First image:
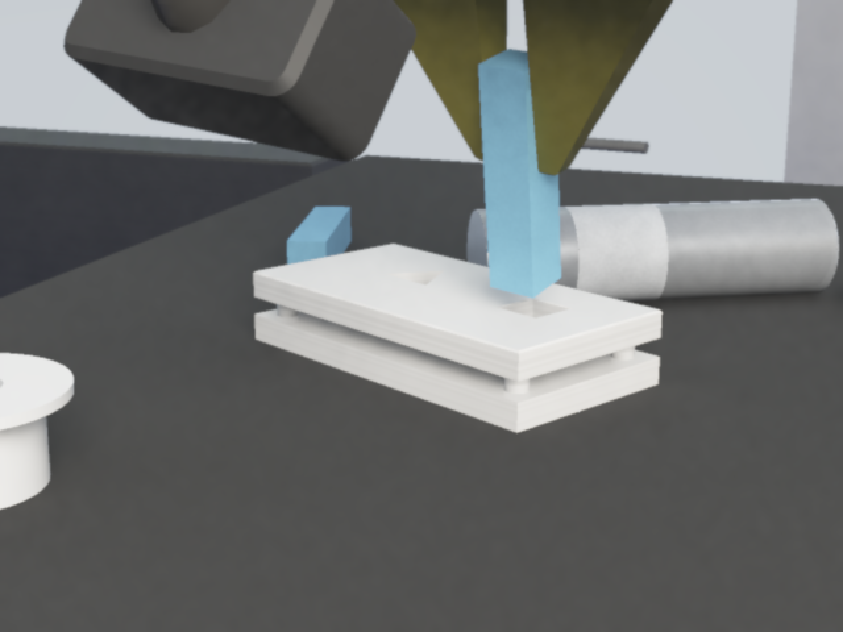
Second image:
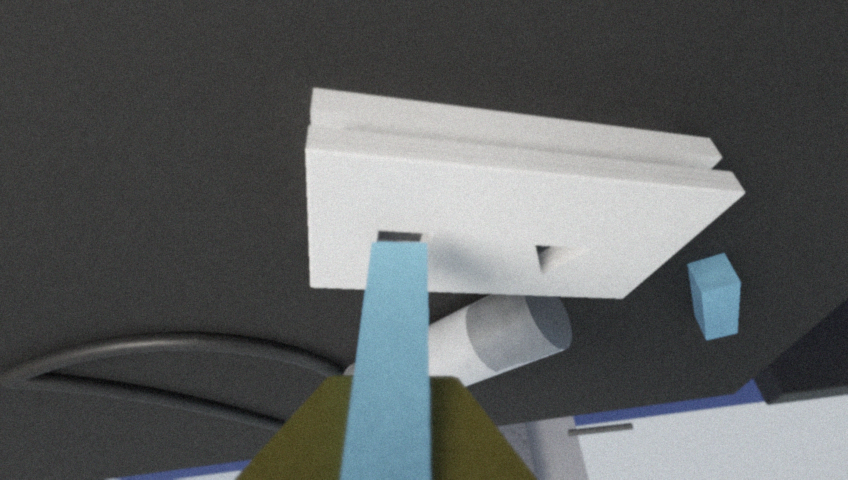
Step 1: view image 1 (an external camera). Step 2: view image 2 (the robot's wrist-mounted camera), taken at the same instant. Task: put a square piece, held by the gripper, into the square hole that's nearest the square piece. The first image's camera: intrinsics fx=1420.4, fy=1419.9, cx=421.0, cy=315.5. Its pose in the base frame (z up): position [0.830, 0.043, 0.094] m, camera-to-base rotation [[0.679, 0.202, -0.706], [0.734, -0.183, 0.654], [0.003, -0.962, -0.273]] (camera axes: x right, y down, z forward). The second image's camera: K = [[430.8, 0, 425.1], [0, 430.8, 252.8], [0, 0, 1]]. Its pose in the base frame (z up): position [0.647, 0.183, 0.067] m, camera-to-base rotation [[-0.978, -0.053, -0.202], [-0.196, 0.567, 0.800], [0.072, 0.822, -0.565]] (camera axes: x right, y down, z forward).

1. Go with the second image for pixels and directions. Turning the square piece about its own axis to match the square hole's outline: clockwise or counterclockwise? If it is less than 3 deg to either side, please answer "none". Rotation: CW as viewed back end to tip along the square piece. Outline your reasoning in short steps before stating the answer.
Across its tip, its midline runs from (373, 262) to (426, 262)
Matched to the square hole, that would run from (373, 258) to (426, 265)
So it's rolled about 10° counterclockwise
Answer: Clockwise
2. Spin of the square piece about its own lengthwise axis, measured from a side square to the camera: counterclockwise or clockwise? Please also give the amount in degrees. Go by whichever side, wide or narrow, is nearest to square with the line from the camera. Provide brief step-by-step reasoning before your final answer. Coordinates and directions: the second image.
Across its tip, its midline runs from (373, 262) to (426, 262)
Square to the camera, that would run from (373, 260) to (426, 263)
So it's rolled about 4° counterclockwise
Answer: Counterclockwise, 4 deg
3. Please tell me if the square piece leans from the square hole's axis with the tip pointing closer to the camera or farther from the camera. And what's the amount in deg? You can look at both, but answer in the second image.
Farther, 12 deg
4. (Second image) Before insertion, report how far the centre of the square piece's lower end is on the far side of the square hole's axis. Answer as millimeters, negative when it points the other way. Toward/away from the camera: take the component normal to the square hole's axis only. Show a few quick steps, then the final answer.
The second image: tip at (400, 262), square hole at (401, 248)
The first image: tip at (525, 282), square hole at (534, 307)
Let g be the gap along the axis, d the offset away from the second image's camera, and s the offset to the right in the second image
s ≈ -0.4 mm
In the second image it looks 2.8 mm out along the axis: 0.82 g + 0.58 d = 2.8
In the first image it looks -2.0 mm across the axis (right is positive): 0.53 d - 0.85 s = -2.0
Solving: g = 6.5 mm, d = -4.4 mm
Answer: -4.4
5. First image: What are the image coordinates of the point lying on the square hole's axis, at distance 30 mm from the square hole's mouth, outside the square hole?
(538, 167)
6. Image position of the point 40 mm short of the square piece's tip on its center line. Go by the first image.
(518, 99)
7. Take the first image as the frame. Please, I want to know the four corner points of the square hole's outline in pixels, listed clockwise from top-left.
(497, 307), (533, 298), (571, 308), (535, 317)
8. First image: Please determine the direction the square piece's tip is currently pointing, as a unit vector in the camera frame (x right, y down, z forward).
[0.07, 0.88, 0.47]
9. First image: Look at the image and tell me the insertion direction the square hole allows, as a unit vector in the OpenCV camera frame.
[0.00, 0.96, 0.27]
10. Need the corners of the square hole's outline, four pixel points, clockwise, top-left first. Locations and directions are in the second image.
(378, 230), (431, 234), (421, 263), (373, 260)
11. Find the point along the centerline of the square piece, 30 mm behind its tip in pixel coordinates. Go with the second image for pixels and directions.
(392, 404)
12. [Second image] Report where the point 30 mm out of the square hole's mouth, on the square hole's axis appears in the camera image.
(408, 387)
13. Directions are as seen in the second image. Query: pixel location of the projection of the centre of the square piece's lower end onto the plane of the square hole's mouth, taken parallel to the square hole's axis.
(398, 235)
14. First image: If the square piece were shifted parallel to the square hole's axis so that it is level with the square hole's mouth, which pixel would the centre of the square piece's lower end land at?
(524, 312)
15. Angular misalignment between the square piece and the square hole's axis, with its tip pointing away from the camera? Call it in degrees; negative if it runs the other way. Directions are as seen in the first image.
12
